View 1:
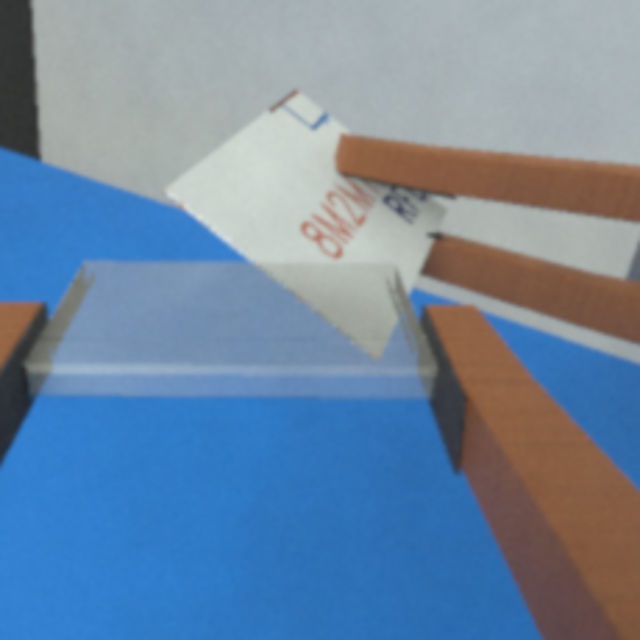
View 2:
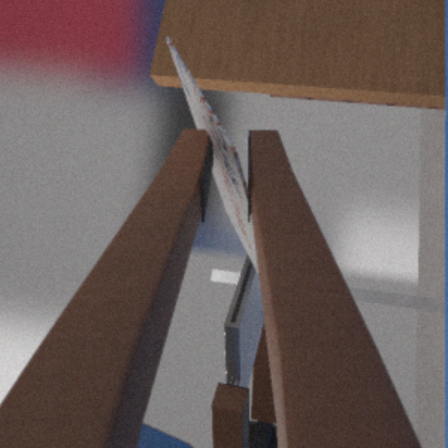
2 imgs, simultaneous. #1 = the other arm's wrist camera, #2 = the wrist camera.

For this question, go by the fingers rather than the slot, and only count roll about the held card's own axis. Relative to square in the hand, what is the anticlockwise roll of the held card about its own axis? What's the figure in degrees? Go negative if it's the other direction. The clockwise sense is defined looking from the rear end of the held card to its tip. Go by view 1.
24
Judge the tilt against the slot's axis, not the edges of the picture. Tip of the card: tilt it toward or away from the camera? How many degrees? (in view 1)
Toward, 7°
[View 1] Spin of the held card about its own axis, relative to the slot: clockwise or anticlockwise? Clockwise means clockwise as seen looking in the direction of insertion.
anticlockwise
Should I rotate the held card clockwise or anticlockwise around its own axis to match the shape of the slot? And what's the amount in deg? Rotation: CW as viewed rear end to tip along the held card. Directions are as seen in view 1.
clockwise, 34 deg
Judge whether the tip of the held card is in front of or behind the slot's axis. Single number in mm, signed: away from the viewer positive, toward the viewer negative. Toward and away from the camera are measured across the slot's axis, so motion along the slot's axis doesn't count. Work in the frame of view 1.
2.4
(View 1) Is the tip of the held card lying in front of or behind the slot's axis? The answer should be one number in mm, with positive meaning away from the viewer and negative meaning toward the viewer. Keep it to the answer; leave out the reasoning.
2.4
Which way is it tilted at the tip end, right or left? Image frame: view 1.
left
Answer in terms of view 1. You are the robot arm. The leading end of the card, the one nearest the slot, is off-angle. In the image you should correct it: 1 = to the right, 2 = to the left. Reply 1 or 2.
1
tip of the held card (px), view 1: (270, 275)
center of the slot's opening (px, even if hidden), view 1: (240, 275)
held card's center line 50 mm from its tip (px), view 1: (337, 192)
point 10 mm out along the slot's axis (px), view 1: (241, 258)
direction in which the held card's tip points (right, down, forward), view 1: [-0.32, 0.41, -0.86]
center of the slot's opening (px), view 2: (250, 265)
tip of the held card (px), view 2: (253, 262)
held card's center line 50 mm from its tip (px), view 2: (225, 176)
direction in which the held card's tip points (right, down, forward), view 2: [0.16, 0.74, 0.66]
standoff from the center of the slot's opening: 7.0 mm
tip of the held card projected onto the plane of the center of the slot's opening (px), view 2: (253, 277)
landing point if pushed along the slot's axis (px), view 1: (270, 288)
